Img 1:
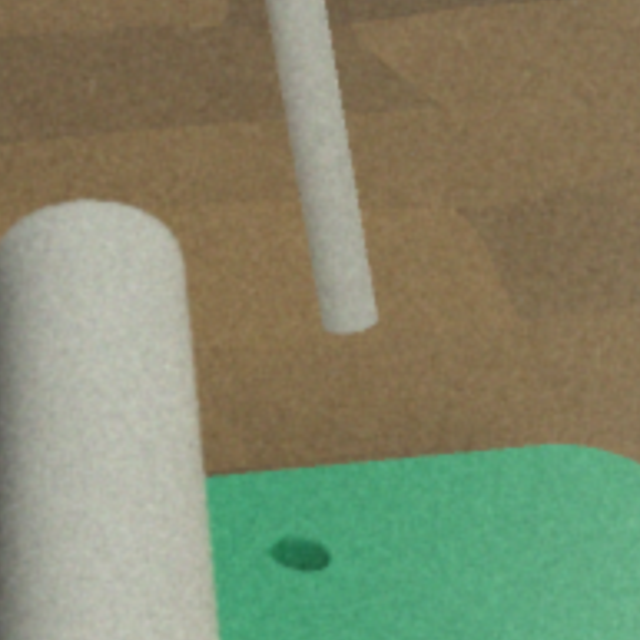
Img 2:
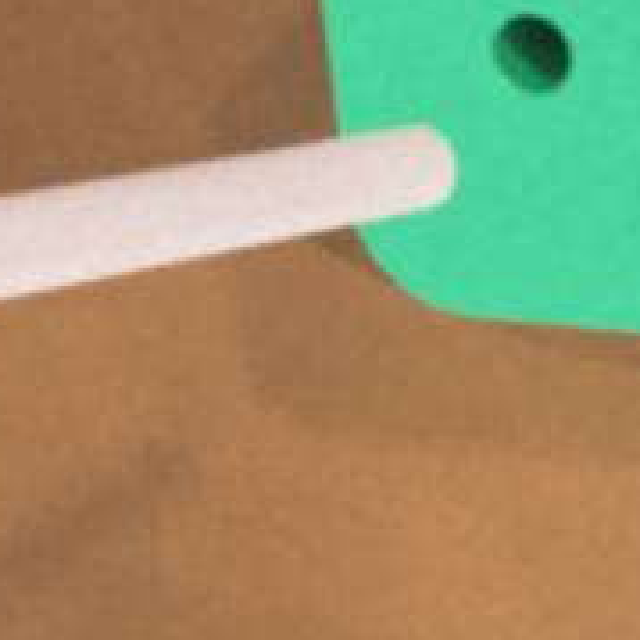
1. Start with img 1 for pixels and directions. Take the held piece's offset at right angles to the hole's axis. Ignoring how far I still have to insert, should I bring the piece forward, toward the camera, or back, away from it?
I should bring it forward.

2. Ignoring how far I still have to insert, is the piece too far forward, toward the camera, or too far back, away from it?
It's too far back.

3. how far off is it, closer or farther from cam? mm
farther, 1.3 mm

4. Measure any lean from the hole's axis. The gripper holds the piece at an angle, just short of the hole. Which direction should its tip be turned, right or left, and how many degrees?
Left, 18 degrees

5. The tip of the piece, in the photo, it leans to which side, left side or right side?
right

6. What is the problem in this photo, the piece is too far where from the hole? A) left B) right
B

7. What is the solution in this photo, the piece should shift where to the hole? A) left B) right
A

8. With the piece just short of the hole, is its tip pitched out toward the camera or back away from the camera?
Out toward the camera
